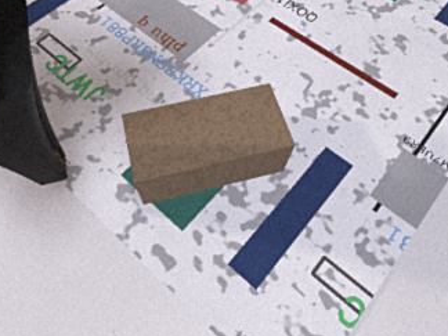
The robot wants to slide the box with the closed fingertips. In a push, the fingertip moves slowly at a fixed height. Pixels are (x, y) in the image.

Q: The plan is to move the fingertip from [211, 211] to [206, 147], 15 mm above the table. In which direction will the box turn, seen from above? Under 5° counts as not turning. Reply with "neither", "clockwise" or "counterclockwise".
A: neither
